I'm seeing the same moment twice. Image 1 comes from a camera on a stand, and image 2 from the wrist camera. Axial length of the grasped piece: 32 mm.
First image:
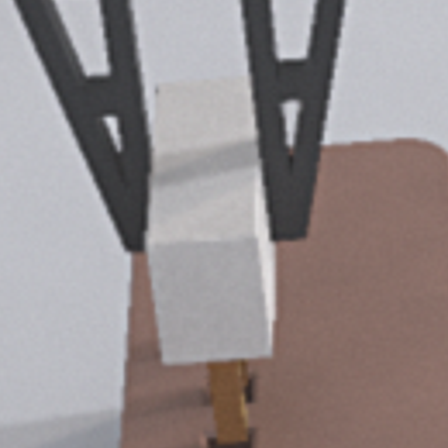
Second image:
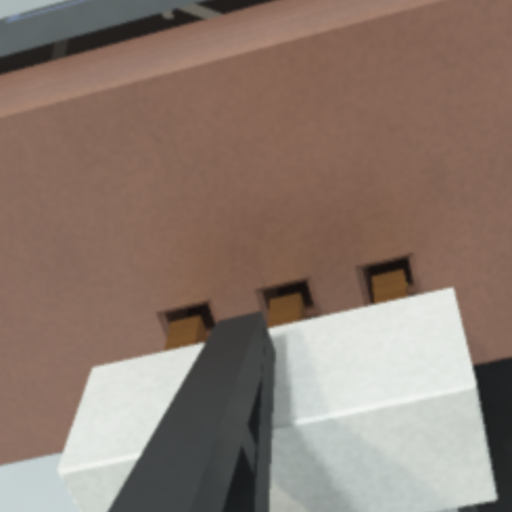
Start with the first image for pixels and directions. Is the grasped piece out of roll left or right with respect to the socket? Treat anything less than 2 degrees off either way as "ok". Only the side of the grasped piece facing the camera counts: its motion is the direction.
ok
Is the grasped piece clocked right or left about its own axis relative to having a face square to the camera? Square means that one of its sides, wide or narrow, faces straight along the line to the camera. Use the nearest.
Left
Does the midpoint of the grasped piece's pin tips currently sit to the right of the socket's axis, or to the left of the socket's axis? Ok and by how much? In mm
Right, 0.7 mm
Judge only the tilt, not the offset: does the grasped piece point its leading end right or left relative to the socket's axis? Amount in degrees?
0 degrees
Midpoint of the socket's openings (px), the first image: (229, 388)
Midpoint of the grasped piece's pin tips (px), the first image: (234, 377)
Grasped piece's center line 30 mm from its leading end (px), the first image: (207, 172)
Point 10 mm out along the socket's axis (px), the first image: (220, 322)
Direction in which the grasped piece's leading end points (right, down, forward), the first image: [0.07, 0.82, 0.56]
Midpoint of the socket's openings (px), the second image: (290, 308)
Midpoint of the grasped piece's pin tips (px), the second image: (289, 309)
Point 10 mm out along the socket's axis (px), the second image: (288, 353)
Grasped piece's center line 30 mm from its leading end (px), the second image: (281, 470)
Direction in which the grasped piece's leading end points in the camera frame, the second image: [-0.01, -0.61, 0.79]
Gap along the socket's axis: 1.7 mm
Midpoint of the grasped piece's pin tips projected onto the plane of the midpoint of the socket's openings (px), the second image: (289, 303)
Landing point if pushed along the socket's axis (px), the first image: (235, 388)
